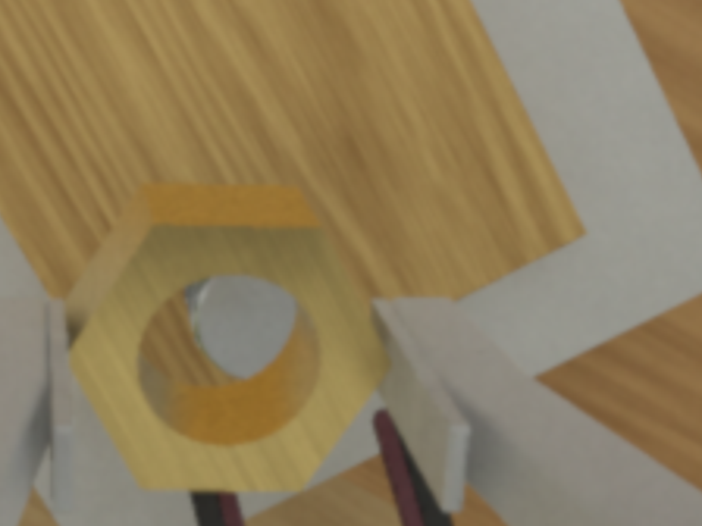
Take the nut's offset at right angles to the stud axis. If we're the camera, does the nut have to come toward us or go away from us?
away from us
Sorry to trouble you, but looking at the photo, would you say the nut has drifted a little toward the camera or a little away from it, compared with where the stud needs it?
toward
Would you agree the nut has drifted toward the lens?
Yes
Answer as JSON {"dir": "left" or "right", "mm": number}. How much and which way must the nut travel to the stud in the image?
{"dir": "right", "mm": 5.9}
